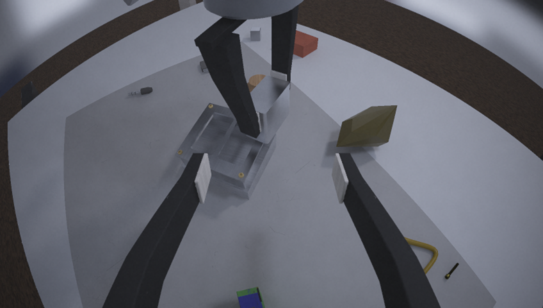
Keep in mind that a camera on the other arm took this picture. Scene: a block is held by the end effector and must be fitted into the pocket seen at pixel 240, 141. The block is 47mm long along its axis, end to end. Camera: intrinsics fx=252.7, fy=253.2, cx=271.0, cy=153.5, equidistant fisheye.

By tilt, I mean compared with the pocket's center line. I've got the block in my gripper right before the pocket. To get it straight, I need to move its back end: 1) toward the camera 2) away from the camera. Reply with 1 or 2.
1

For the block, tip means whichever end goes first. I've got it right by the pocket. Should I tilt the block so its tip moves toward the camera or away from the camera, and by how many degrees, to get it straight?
Tip away from the camera, 5°

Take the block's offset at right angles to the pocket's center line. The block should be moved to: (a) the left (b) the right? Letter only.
a

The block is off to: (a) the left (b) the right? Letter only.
b

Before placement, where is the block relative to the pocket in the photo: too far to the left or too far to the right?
It's too far to the right.

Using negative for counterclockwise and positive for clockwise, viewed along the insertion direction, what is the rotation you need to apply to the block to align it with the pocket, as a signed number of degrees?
-6°

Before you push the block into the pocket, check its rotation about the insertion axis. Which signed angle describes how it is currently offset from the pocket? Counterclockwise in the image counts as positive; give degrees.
-6°

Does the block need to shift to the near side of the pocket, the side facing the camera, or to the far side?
near

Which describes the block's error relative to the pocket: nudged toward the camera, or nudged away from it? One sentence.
It's nudged away from the camera.

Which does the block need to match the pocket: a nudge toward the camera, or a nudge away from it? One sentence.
It needs a nudge toward the camera.
